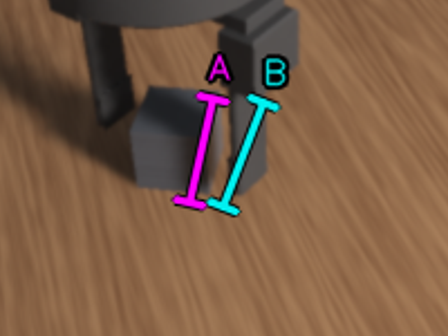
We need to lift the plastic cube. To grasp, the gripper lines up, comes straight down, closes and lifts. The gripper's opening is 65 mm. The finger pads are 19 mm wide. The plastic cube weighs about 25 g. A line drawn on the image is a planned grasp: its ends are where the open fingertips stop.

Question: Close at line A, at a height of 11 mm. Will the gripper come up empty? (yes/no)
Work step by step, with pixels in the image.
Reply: Open fingertips: [189, 202] and [213, 98]
Way in: clear.
The fingers overlap it by 19 mm from their tips.
Width at the pads: 30 mm
Once gripped, the pads press on it head-on.
Weight: about 25 g
Center of mass: [179, 139], 10 mm horizontally from the middle of where it's gripped
The pads can hold that.
Answer: no
